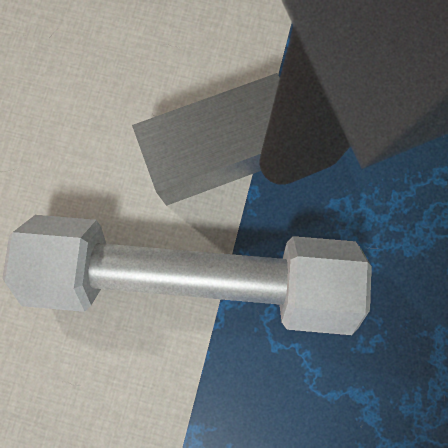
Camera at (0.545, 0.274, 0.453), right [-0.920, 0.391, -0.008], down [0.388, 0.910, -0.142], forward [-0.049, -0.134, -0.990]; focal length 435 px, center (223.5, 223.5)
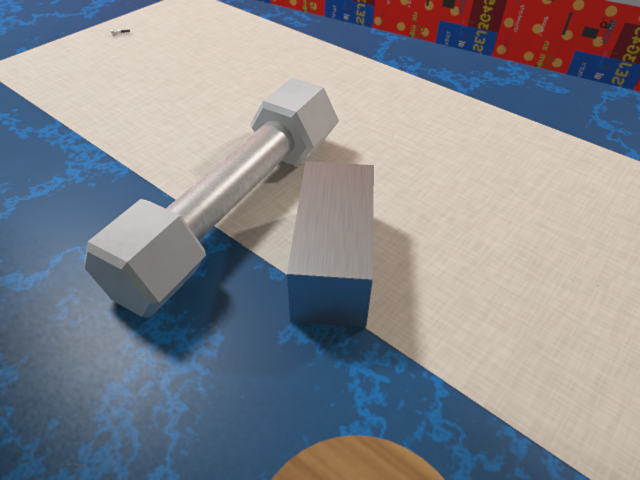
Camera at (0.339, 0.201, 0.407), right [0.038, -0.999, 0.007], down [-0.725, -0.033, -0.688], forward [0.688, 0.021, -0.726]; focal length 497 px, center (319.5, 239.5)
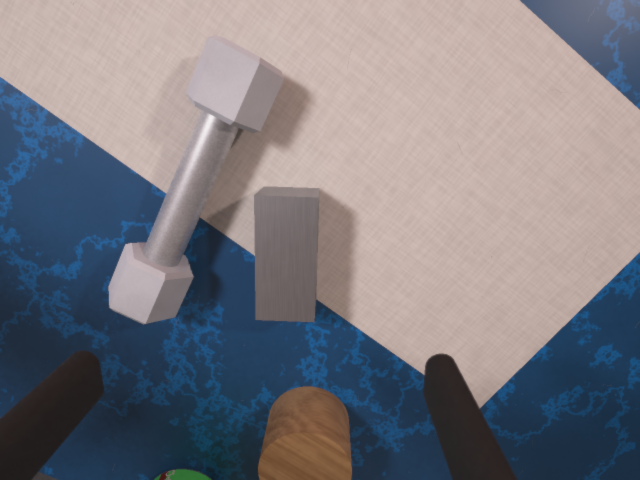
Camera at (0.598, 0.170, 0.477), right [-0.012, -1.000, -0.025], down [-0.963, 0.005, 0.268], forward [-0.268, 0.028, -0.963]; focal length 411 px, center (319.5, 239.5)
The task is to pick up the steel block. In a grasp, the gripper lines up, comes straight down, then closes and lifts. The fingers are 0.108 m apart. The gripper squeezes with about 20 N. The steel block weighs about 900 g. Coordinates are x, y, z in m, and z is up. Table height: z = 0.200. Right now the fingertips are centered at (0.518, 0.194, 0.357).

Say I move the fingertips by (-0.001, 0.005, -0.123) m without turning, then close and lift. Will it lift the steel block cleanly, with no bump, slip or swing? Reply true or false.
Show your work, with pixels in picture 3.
Open fingertips: (200, 261) and (372, 262)
Their height above the table: 0.034 m
Way in: clear.
The fingers overlap it by 0.004 m from their tips.
Width at the pads: 0.037 m
Once gripped, the pads press on it head-on.
Weight: about 900 g
Center of mass: (288, 252), 0.002 m horizontally from the middle of where it's gripped
The pads can hold that.
Answer: true

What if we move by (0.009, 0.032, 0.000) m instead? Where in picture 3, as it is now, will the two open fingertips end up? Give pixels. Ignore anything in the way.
(4, 349) and (325, 352)

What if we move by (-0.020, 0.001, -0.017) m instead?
(132, 394) and (409, 397)

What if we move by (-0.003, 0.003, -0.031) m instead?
(137, 335) and (398, 337)

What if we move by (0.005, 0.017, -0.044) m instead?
(116, 306) and (362, 307)

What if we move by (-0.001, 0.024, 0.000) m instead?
(34, 376) and (350, 379)
